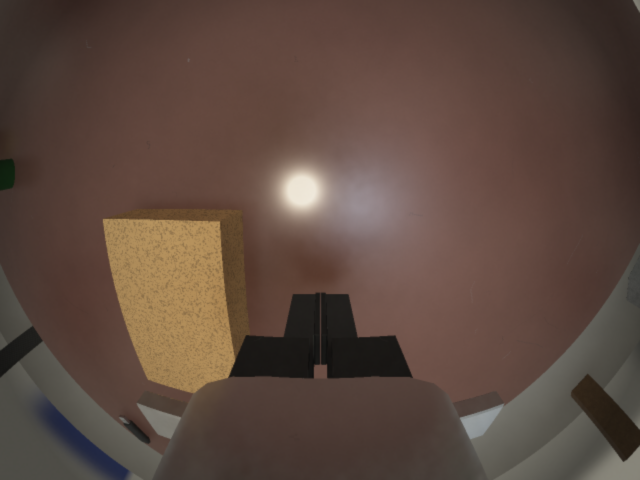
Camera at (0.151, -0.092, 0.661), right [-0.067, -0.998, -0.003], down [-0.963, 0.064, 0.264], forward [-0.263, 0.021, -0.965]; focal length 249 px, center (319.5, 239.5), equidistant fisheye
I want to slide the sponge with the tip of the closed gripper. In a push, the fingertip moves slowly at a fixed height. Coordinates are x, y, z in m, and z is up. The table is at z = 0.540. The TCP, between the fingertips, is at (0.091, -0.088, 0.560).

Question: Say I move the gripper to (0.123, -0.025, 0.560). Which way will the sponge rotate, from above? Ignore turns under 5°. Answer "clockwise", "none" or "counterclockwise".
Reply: counterclockwise

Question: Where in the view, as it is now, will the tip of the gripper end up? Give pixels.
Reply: (183, 248)
